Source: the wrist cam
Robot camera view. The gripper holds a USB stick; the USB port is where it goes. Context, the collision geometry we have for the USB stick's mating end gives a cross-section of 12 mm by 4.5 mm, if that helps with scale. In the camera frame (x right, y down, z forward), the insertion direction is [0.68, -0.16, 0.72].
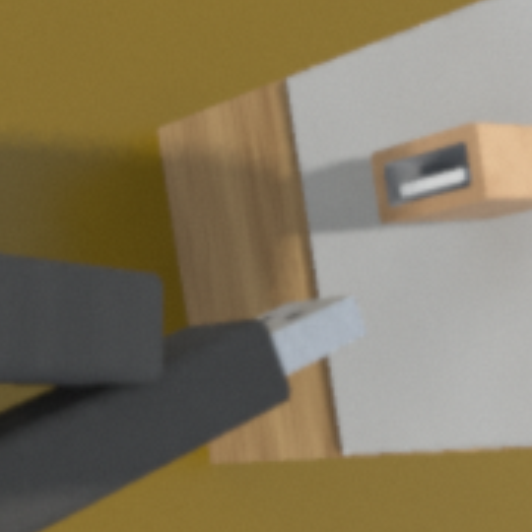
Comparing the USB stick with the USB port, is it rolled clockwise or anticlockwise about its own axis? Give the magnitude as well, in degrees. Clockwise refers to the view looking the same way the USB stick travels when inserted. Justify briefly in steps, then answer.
Across its tip, its midline runs from (320, 297) to (334, 337)
Matched to the USB port, that would run from (320, 298) to (334, 337)
So it's rolled about 1° clockwise
So: 1 degree clockwise

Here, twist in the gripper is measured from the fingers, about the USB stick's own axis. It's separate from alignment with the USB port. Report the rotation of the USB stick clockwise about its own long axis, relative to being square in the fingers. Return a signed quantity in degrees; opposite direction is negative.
+1

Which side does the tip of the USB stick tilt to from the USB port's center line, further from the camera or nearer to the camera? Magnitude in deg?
8 degrees nearer

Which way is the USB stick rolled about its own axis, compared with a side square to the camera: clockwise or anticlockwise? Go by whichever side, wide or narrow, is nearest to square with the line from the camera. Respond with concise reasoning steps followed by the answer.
Across its tip, its midline runs from (320, 297) to (334, 337)
Square to the camera, that would run from (318, 298) to (336, 336)
So it's rolled about 12° clockwise
So: clockwise

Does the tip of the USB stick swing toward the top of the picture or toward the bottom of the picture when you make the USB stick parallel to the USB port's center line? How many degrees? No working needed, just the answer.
16 degrees down
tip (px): (327, 317)
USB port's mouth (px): (426, 175)
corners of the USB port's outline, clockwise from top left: (382, 164), (466, 140), (472, 186), (389, 207)
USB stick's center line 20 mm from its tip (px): (175, 391)
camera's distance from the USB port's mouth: 13.3 cm
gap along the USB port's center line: 18.3 mm
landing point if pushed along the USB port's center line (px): (434, 303)
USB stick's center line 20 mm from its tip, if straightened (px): (180, 336)
